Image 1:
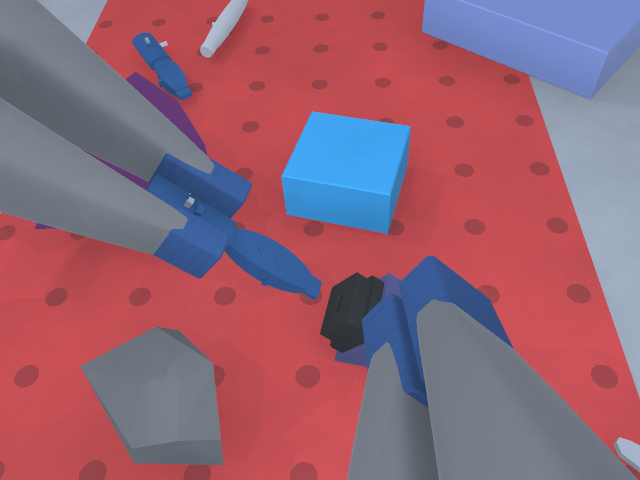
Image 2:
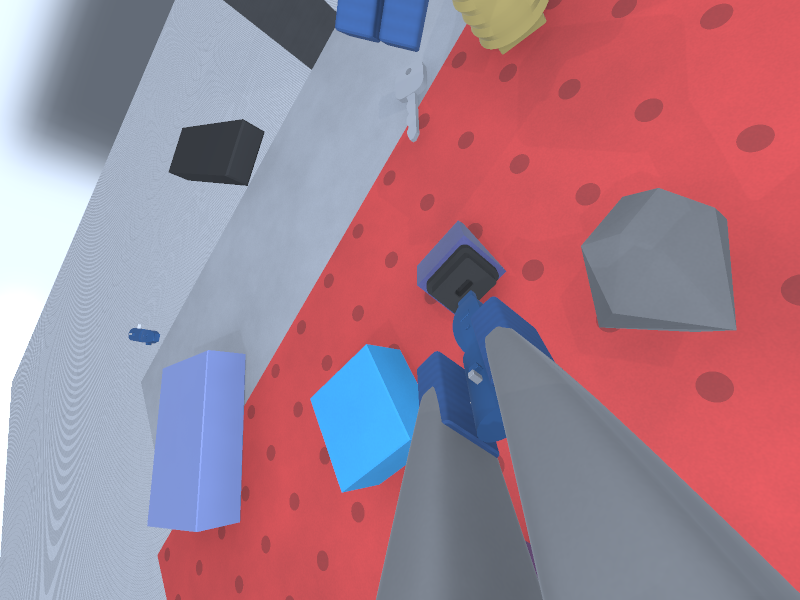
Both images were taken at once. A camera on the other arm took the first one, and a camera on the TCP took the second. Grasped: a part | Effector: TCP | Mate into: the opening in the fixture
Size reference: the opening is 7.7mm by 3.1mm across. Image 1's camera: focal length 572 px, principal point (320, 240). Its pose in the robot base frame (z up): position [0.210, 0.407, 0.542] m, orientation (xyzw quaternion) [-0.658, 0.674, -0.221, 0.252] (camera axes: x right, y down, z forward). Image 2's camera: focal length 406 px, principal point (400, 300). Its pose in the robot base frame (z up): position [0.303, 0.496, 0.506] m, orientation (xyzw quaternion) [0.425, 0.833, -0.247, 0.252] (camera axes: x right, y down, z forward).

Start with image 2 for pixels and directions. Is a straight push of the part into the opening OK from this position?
Yes. It's lined up and straight, so guide it straight in.

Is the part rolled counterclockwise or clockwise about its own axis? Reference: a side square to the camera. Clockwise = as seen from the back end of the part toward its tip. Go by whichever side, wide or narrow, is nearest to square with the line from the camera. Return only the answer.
counterclockwise
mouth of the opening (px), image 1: (338, 303)
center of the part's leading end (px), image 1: (318, 290)
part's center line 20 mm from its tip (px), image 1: (270, 262)
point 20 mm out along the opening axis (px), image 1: (292, 275)
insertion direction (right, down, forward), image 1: [0.80, 0.50, 0.33]
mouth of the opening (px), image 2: (464, 288)
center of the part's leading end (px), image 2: (466, 298)
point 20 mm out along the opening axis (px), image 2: (470, 311)
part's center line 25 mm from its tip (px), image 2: (475, 332)
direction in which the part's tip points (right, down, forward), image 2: [0.03, -0.43, 0.90]
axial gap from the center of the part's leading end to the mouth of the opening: 9.2 mm
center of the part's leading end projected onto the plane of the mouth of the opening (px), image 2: (463, 288)
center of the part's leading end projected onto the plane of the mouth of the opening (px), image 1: (339, 303)
